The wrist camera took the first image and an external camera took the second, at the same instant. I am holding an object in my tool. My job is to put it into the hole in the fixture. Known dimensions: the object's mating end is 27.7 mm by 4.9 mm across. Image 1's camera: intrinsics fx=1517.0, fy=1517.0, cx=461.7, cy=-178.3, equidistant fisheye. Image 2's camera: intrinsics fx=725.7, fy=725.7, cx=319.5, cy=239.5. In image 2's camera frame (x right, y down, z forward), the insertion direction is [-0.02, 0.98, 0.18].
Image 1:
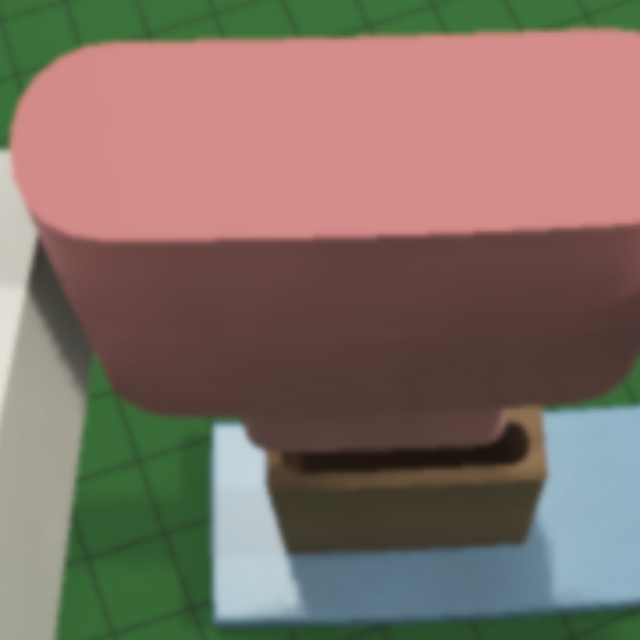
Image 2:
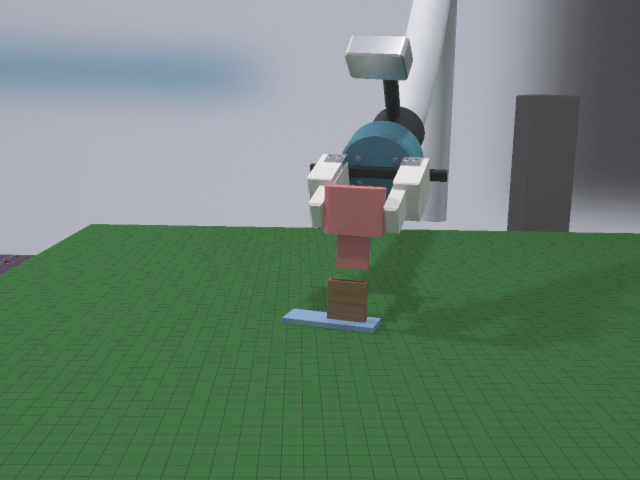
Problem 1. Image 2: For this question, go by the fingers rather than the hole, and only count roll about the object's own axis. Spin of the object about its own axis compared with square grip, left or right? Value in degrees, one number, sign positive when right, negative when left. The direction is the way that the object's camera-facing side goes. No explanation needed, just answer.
0.0

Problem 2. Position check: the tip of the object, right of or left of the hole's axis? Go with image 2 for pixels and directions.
right

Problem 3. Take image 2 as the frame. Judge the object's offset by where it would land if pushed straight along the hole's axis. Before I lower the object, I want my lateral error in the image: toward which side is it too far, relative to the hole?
The right.

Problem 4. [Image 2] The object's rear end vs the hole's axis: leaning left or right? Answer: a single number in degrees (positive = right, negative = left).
0.0

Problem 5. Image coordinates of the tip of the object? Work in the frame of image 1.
(374, 429)

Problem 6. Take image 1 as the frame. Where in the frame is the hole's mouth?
(405, 448)

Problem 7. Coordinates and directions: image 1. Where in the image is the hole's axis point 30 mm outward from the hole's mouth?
(407, 357)

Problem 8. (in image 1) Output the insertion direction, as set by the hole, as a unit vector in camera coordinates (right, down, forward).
[-0.04, 0.65, 0.75]

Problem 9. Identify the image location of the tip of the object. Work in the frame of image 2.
(352, 268)

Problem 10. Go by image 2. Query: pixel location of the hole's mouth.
(347, 280)

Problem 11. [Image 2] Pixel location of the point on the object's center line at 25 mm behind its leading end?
(353, 238)

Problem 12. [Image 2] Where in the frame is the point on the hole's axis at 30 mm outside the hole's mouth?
(349, 244)

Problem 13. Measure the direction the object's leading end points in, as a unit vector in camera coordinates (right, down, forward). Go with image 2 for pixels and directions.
[-0.02, 0.98, 0.18]

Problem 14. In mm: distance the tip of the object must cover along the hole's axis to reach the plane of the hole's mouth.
10 mm

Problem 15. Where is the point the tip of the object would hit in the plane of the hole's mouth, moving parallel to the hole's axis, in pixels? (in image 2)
(352, 280)

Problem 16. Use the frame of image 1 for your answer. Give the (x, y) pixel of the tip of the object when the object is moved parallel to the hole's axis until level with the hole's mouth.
(375, 455)

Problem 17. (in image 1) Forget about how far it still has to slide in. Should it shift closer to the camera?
No
